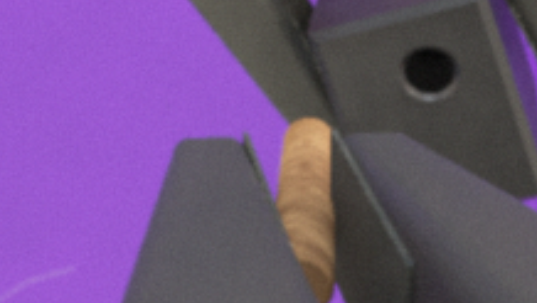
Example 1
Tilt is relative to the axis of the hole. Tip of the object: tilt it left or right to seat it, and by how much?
Right by 3°

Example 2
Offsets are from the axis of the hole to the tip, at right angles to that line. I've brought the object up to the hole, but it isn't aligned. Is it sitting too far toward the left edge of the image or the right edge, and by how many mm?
The left edge, 13 mm

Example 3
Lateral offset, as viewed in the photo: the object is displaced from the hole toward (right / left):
Left

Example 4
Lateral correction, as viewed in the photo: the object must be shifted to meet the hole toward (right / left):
Right

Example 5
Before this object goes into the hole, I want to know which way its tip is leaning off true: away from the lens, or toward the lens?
Away from the lens

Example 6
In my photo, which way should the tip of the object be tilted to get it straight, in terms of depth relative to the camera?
Toward the camera

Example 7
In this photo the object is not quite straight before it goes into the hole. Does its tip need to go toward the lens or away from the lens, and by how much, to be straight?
Toward the lens, 8°

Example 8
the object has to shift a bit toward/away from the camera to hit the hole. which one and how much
toward, 1 mm

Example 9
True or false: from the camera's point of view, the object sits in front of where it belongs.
False

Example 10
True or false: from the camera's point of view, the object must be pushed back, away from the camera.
False
